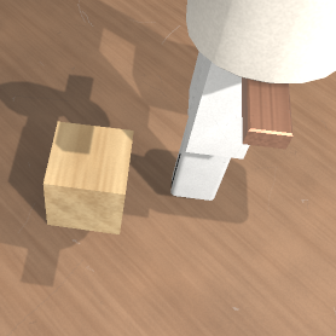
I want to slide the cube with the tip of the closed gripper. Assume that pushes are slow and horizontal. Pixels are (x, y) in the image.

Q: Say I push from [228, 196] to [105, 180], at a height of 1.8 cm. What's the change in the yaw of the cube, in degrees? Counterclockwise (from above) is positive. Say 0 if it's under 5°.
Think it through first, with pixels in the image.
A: In the image, it goes mostly left.
The center of mass is at [89, 179].
The push's line passes through the center of mass.
Pushing left, through the center of mass, slides it with almost no turn.
Answer: 0
